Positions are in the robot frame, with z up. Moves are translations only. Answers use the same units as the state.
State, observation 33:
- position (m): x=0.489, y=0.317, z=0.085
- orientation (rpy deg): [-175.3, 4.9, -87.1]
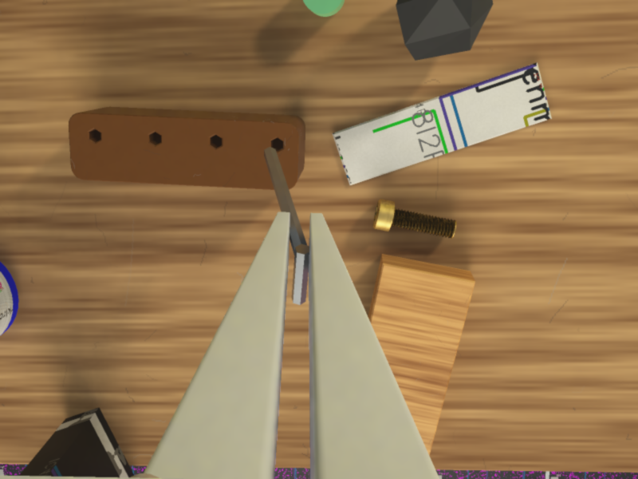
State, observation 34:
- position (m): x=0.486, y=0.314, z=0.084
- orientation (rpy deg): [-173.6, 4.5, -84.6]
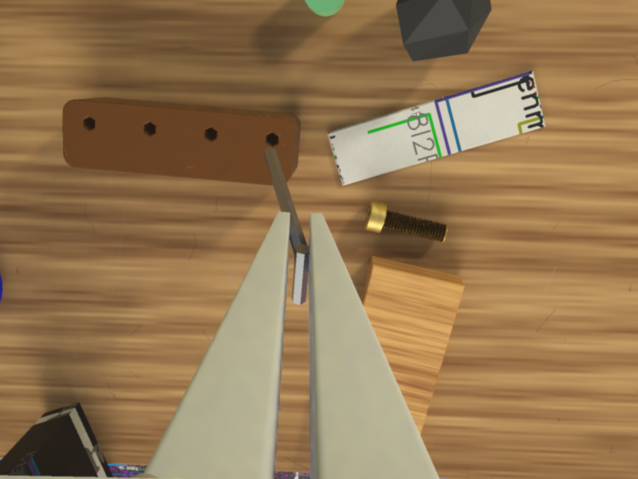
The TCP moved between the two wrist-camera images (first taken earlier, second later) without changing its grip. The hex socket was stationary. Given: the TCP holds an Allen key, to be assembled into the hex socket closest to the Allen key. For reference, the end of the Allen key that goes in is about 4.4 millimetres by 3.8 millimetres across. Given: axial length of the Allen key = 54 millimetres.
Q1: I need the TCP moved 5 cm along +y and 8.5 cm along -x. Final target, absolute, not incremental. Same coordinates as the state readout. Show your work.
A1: Now at x=0.486, y=0.314, z=0.084
Move by x=-0.085, y=0.050, z=0.000
x: 0.486 - 0.085 = 0.401
y: 0.314 + 0.050 = 0.364
z: 0.084 + 0.000 = 0.084
Answer: x=0.401, y=0.364, z=0.084

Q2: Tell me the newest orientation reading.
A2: [-173.6, 4.5, -84.6]
